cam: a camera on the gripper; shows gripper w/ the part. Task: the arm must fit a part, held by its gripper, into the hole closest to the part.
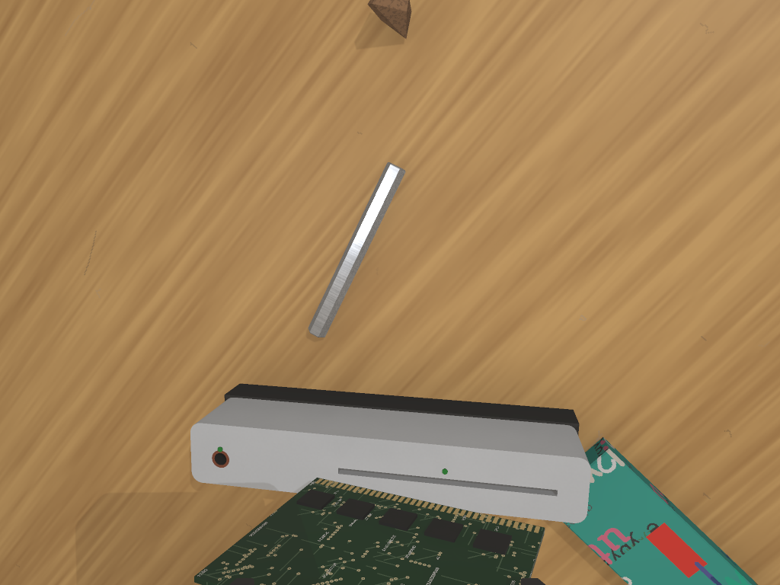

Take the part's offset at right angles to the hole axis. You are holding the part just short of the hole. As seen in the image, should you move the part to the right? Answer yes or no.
Yes

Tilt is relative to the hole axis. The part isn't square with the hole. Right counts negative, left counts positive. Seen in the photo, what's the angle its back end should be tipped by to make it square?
-14°

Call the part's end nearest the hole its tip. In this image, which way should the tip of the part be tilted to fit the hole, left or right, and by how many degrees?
Left, 14 degrees

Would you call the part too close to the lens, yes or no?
Yes
